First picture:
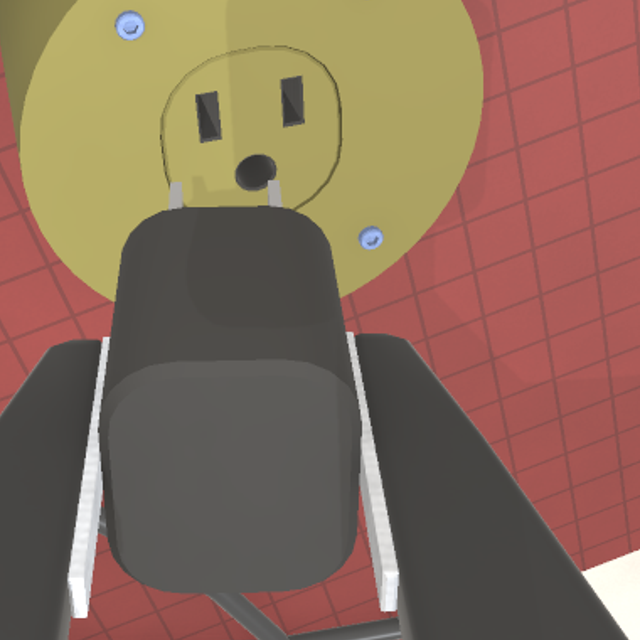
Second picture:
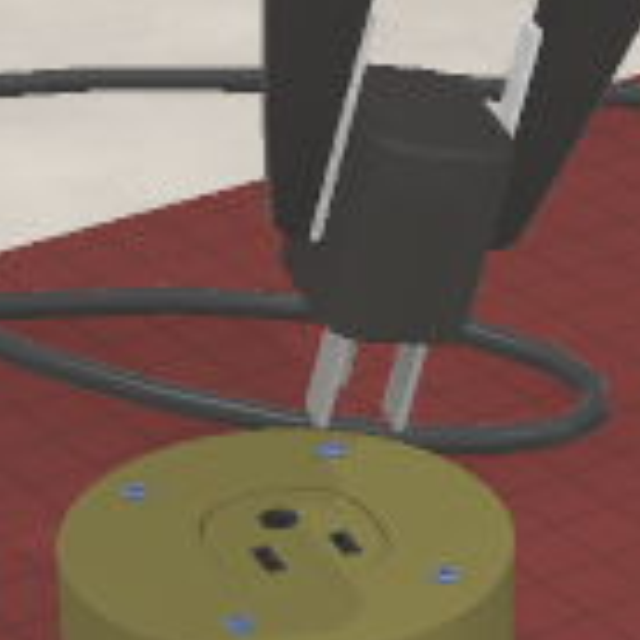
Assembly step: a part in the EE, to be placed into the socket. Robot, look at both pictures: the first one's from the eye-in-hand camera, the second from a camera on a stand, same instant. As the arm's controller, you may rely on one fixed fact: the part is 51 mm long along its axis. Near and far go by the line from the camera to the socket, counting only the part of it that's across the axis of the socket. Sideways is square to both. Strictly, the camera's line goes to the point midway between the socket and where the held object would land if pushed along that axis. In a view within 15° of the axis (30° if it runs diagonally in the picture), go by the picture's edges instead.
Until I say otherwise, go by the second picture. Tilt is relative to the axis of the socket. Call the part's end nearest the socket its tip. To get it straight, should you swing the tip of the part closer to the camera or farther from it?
closer
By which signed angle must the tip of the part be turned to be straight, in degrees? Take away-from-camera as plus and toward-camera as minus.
-2°
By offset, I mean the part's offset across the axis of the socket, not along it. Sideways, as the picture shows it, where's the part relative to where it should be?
Too far right
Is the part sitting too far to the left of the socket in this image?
No
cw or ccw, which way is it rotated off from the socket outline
cw
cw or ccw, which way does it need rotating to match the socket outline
ccw
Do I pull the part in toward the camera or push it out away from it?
Pull it in toward the camera, 4.6 mm.
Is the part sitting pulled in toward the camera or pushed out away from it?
Pushed out away from the camera, 4.6 mm.
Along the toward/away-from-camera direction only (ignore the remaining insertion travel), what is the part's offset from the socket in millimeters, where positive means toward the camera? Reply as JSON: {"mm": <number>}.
{"mm": -4.6}
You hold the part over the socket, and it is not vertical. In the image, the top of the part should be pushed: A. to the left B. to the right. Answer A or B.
A
